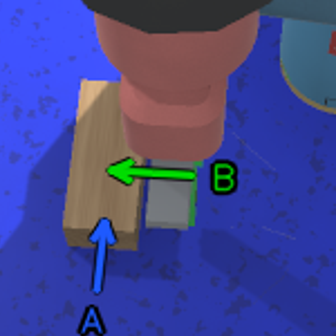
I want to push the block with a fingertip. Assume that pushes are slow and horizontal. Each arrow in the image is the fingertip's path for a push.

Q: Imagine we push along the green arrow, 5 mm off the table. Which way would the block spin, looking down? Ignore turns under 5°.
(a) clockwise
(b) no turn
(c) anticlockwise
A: b
